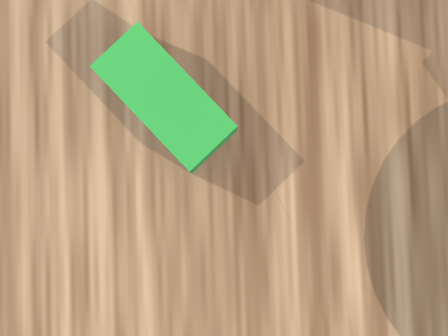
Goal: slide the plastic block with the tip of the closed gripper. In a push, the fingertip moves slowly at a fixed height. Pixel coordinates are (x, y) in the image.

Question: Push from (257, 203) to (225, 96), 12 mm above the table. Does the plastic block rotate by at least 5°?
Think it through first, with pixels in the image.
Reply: In the image, it goes mostly up.
The center of mass is at (165, 99).
The push's line passes right of the center of mass.
Pushing up, right of the center of mass, turns it counterclockwise.
Answer: Yes.
